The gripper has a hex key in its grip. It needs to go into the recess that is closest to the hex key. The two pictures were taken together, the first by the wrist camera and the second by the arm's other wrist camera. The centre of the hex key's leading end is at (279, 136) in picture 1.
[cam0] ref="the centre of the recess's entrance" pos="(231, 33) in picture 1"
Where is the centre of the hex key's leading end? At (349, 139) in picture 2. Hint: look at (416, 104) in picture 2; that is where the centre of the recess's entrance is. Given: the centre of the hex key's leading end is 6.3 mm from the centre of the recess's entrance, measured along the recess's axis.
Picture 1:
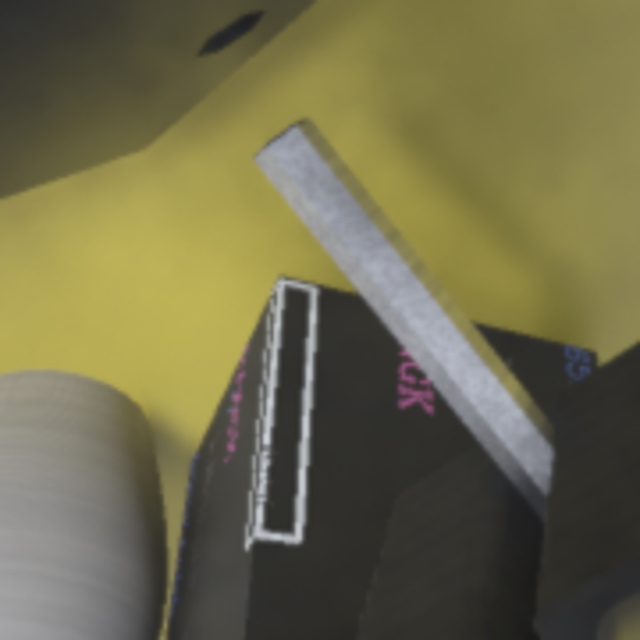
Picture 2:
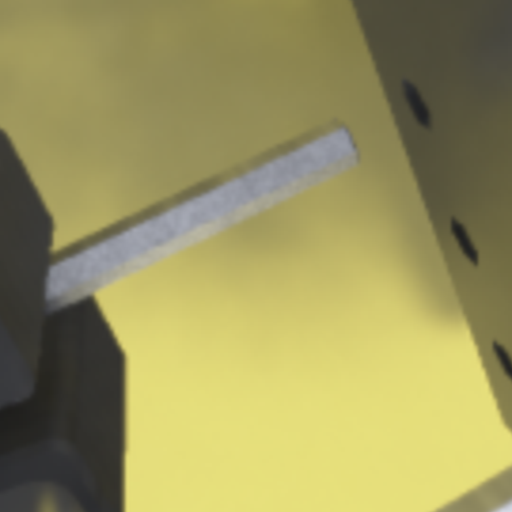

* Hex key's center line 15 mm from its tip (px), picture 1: (445, 343)
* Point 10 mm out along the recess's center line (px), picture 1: (339, 177)
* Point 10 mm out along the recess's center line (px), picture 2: (302, 163)
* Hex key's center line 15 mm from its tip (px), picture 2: (164, 228)
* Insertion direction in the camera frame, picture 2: [0.87, -0.44, 0.21]
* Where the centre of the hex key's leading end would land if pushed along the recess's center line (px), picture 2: (422, 102)
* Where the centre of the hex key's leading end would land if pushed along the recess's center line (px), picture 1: (209, 43)

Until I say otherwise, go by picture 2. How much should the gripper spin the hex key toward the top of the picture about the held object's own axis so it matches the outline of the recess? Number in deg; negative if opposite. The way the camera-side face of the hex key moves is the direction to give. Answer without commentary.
3

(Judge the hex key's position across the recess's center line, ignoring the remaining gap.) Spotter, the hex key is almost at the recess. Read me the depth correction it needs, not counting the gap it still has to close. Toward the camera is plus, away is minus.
-1.5 mm

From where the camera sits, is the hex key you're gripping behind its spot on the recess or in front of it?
In front

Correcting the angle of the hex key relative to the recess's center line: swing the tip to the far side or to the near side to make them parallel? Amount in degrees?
3° to the far side

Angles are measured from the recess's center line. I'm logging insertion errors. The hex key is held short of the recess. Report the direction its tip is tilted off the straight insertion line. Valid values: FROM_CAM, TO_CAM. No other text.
TO_CAM
